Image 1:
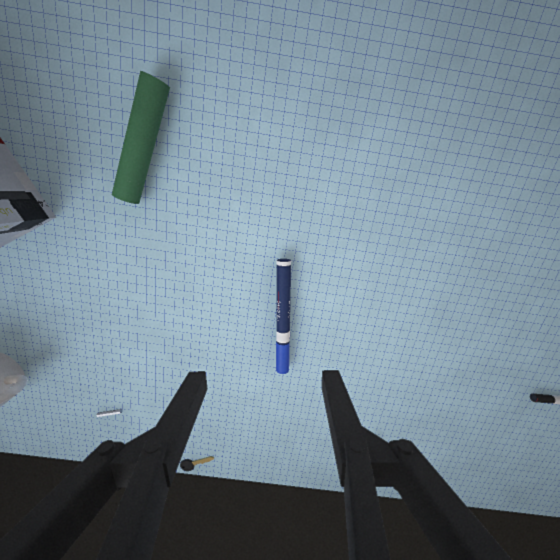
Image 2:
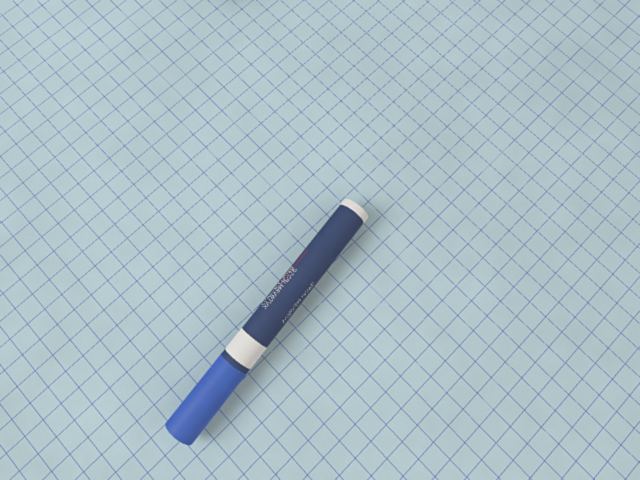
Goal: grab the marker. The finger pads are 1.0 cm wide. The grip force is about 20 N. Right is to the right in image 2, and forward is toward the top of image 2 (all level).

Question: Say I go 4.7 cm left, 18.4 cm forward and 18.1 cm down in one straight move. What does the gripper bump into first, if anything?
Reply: The rod
